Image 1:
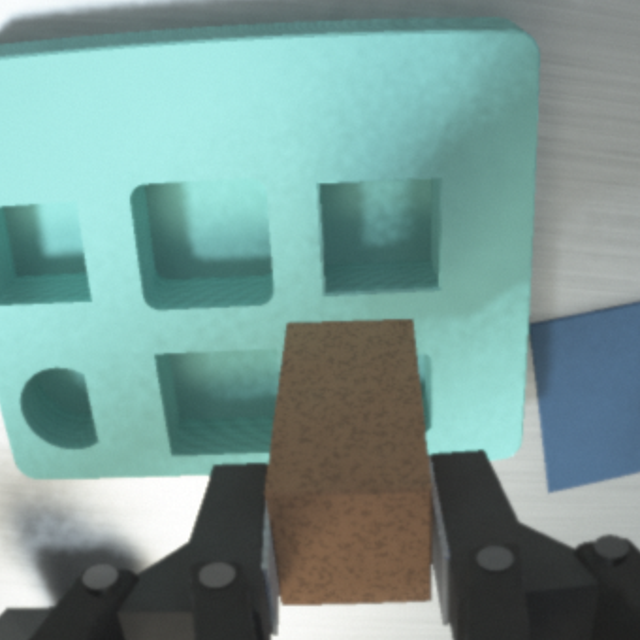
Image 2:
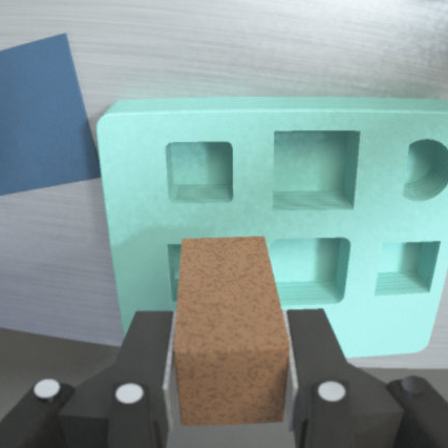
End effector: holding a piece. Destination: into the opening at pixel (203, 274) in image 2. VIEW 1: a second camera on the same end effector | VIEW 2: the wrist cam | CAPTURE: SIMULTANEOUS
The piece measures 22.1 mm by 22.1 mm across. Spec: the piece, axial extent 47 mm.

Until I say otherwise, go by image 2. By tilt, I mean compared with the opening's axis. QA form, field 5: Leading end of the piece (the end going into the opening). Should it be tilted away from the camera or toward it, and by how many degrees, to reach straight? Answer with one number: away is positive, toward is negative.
-2°

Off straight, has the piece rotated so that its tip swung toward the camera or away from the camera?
Away from the camera

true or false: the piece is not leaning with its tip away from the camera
false

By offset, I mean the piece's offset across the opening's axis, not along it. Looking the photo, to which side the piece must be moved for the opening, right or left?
Left

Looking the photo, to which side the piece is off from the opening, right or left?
Right

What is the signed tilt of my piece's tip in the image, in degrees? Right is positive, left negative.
-2°

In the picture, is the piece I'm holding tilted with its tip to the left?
Yes

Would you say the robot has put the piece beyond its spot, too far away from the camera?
No
